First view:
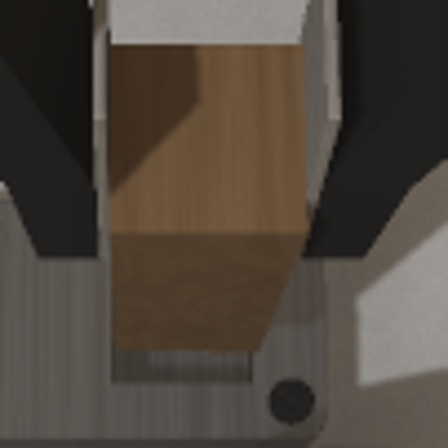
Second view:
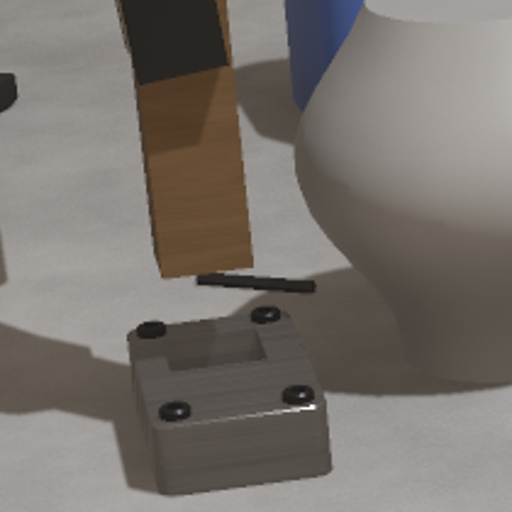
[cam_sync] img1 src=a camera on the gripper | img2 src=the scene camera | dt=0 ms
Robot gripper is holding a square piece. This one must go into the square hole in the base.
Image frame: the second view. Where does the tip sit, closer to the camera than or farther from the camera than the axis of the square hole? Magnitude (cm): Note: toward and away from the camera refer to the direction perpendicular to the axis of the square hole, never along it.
0.00 cm

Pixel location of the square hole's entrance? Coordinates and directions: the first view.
(182, 312)

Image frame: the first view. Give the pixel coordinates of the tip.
(186, 281)

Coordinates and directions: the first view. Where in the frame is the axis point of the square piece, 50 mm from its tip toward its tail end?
(201, 177)

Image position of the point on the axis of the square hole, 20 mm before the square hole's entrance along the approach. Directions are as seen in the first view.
(186, 283)

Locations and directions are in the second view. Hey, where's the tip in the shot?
(203, 259)

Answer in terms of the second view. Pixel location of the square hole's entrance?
(213, 349)

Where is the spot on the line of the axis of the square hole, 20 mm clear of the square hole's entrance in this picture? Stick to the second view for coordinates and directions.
(204, 262)

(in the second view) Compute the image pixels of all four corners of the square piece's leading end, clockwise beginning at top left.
(153, 252), (243, 240), (254, 267), (162, 279)

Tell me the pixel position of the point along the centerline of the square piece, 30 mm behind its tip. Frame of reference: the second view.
(188, 124)

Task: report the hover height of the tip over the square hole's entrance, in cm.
2.05 cm

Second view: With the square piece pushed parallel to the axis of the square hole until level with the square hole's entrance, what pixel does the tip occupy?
(213, 350)

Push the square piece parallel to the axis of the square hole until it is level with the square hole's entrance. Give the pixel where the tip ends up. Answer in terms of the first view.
(182, 311)

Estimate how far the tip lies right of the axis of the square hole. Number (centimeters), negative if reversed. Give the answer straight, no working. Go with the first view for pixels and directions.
0.00
